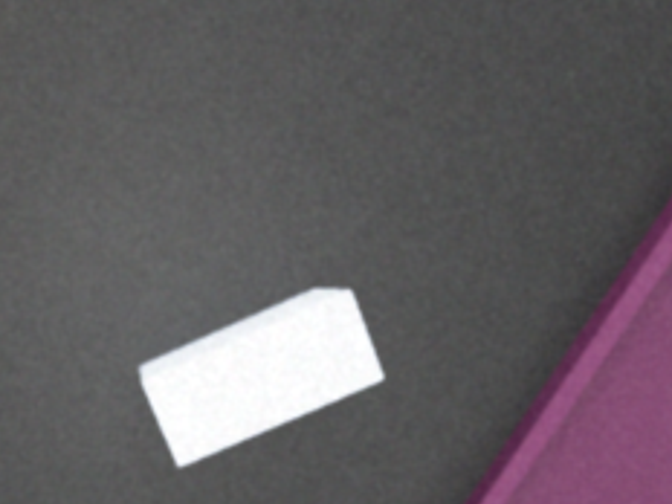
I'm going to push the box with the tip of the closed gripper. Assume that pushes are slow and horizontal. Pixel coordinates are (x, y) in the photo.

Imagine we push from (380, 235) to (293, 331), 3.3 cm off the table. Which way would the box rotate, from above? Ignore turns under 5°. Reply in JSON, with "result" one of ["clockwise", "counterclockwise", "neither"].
{"result": "neither"}
